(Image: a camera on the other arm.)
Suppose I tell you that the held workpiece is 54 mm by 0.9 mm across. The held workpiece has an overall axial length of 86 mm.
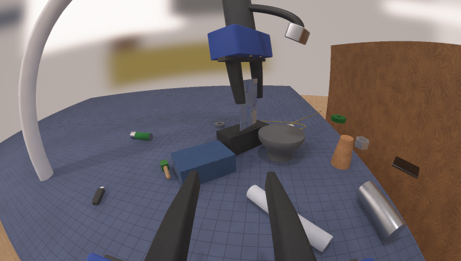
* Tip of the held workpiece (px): (248, 126)
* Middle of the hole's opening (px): (246, 130)
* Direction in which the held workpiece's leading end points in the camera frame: [0.01, 0.93, 0.37]
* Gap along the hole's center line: 9 mm
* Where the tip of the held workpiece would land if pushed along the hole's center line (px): (248, 131)
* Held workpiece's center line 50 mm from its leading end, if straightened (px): (248, 99)

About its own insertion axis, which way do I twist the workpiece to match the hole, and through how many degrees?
Clockwise, through 16 degrees.

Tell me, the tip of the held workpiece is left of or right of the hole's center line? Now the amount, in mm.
Right, 4 mm

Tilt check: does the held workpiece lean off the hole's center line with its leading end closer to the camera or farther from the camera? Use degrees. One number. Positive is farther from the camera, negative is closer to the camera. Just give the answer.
-1

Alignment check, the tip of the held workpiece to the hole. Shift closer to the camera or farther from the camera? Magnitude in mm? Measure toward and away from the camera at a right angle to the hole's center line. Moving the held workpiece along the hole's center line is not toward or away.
Unclear from this view: somewhere between 1 mm closer and 19 mm farther. A closer look or another angle would help.

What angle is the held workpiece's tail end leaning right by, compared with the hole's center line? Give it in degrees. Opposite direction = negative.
2
